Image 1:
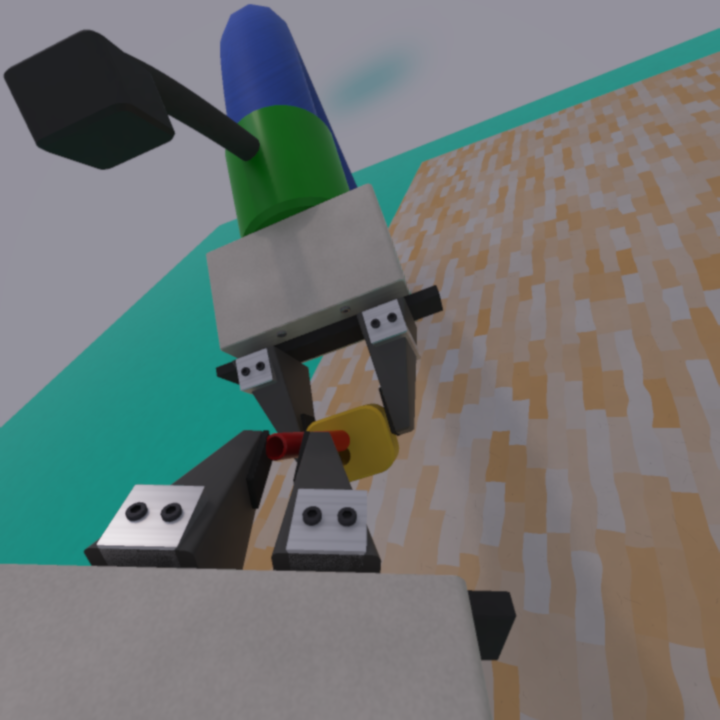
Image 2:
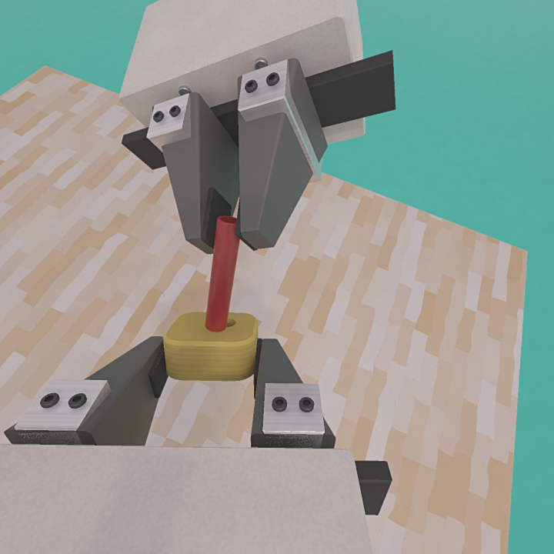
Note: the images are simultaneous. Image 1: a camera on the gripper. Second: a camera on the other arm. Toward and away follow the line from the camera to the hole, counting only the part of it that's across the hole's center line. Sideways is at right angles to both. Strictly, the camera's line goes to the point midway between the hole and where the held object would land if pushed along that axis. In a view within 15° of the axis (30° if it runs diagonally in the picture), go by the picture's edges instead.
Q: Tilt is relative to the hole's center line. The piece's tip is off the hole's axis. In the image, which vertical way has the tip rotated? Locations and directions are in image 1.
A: Down

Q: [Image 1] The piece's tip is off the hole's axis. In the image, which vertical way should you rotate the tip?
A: Up

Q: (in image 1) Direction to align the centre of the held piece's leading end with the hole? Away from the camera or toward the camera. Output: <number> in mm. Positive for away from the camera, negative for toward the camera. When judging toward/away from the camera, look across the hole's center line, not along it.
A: 4

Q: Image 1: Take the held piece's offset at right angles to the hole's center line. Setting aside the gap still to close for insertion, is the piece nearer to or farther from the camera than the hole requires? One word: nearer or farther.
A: nearer

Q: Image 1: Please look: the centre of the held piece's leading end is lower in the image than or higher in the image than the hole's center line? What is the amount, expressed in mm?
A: Higher, 6 mm

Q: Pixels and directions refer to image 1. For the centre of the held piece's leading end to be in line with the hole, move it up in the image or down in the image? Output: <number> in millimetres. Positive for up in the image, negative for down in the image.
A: -6

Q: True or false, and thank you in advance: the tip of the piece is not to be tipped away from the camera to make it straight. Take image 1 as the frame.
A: False

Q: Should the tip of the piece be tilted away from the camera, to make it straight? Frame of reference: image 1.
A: Yes

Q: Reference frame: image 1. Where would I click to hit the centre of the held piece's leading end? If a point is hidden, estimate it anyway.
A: (340, 440)

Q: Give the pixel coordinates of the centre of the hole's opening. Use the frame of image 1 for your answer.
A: (340, 455)

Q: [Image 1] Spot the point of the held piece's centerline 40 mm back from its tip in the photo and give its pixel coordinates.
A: (288, 445)

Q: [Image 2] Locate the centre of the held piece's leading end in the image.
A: (215, 325)

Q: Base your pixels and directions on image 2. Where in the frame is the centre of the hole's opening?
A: (225, 322)

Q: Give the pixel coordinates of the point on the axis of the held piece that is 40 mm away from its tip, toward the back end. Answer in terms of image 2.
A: (227, 239)

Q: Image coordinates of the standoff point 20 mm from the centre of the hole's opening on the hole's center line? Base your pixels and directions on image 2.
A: (223, 280)

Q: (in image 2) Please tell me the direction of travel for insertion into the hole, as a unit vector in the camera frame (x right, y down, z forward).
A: [-0.03, 0.95, 0.30]

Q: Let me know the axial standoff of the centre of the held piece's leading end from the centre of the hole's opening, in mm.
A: 2 mm

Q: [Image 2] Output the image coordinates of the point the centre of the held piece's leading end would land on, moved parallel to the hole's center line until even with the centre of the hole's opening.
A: (215, 329)

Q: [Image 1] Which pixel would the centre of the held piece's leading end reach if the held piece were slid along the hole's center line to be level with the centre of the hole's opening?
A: (341, 439)

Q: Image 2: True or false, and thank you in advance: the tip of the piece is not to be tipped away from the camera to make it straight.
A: True

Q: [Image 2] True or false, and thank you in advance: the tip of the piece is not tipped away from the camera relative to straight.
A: False
